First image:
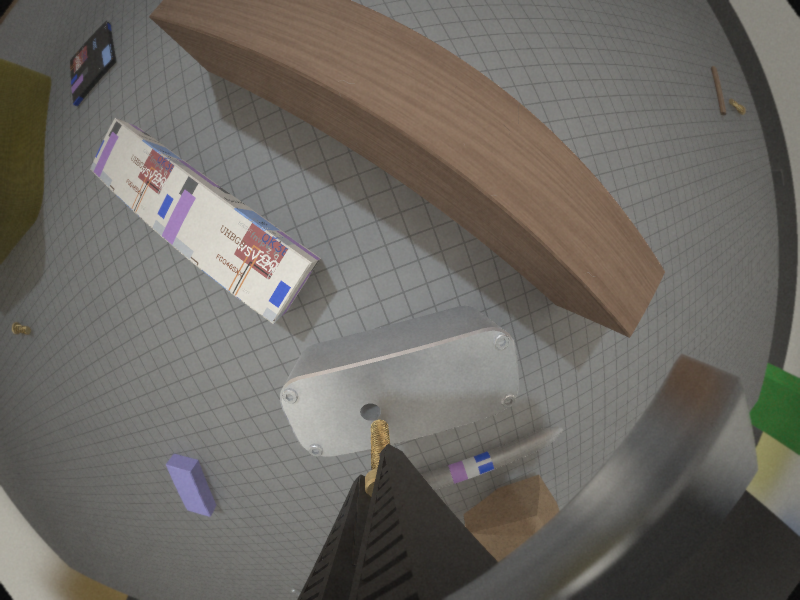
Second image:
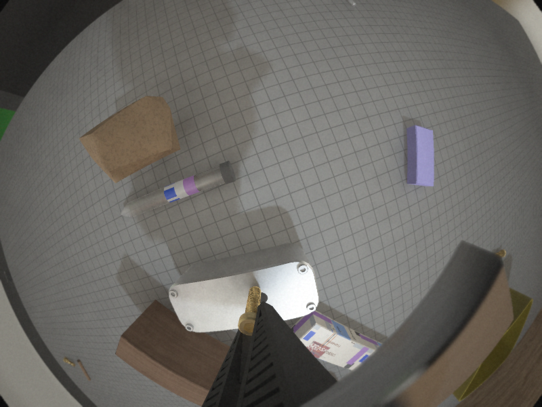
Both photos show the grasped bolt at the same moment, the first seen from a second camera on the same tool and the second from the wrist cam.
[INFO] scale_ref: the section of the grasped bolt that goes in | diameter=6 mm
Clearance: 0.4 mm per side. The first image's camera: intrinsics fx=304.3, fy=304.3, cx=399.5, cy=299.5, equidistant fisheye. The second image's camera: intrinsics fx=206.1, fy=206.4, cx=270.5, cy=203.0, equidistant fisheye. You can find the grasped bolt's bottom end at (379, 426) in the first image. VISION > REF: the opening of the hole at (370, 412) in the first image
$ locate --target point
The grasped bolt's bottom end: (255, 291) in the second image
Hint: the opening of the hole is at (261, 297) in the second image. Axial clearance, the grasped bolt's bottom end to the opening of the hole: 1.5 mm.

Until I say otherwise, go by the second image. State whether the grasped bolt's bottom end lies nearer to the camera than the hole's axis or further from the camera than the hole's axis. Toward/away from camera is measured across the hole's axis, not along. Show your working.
The second image: tip at (255, 291), hole at (261, 297)
The first image: tip at (379, 426), hole at (370, 412)
Let g be the gap along the axis, d the offset away from the second image's camera, and s the offset to the right in the second image
s ≈ -3.2 mm
In the second image it looks -3.1 mm out along the axis: 0.52 g + 0.86 d + 0.03 s = -3.1
In the first image it looks 4.8 mm out along the axis: 0.55 g - 0.83 d - 0.06 s = 4.8
Solving: g = 1.6 mm, d = -4.5 mm
Answer: Nearer
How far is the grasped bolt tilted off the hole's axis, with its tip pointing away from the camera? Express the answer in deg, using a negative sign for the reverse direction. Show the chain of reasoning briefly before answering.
If it were straight, the grasped bolt would be seen about 29° from end-on
It's seen about 29° from end-on
Its tail end leans 29 - 29 = 0°
Answer: 0
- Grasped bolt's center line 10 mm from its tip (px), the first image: (380, 445)
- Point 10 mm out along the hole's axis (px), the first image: (370, 430)
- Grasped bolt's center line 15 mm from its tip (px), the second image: (252, 307)
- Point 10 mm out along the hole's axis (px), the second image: (260, 308)
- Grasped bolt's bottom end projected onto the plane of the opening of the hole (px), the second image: (255, 289)
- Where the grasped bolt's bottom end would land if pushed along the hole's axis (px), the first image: (379, 423)
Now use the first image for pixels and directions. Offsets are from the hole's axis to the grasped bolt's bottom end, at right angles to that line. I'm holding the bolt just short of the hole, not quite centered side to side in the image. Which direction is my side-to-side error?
Rightward.
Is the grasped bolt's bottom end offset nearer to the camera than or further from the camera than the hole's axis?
Further
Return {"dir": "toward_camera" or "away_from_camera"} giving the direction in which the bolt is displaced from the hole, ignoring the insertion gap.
{"dir": "away_from_camera"}
